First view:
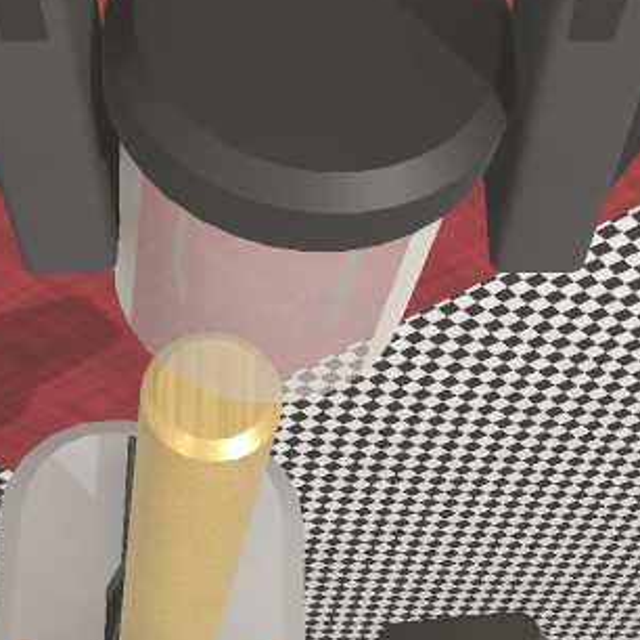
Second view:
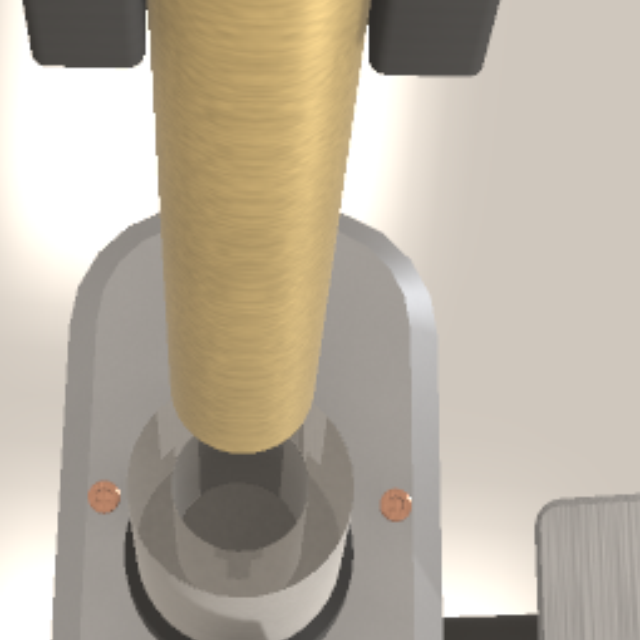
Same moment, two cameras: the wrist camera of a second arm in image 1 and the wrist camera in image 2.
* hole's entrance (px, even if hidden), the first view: (262, 269)
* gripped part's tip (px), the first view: (213, 388)
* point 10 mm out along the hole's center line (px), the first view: (248, 327)
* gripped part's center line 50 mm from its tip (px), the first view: (180, 569)
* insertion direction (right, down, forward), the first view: [0.13, -0.49, -0.86]
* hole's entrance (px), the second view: (240, 483)
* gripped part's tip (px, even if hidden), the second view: (241, 389)
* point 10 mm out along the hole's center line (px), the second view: (241, 452)
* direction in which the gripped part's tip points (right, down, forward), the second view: [0.00, 0.48, 0.88]
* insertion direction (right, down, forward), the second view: [0.01, 0.48, 0.87]
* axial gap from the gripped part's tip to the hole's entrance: 22 mm
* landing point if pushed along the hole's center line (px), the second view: (240, 465)
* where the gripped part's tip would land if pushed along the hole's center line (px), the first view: (237, 266)
